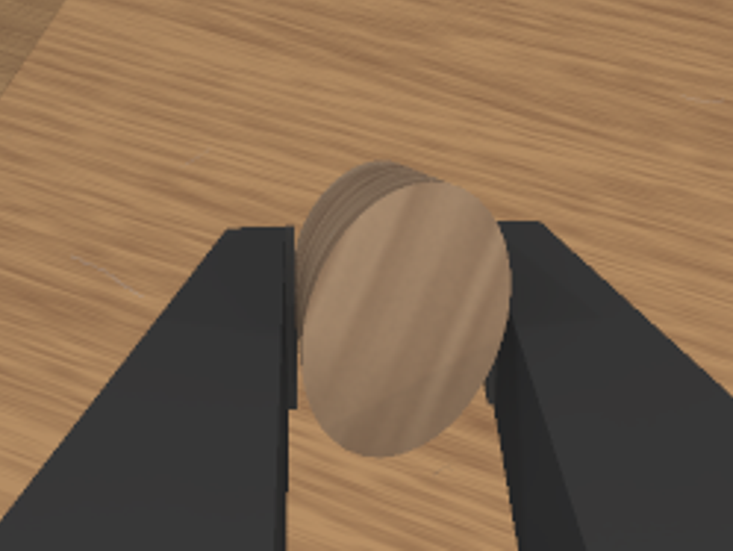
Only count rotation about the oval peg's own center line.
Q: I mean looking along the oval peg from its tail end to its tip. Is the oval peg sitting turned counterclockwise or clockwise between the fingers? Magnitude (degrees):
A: Clockwise, 27°
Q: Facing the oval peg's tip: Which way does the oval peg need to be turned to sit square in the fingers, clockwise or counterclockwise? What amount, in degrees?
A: Clockwise, 27°
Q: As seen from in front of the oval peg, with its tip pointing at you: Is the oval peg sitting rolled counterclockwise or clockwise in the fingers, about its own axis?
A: Counterclockwise
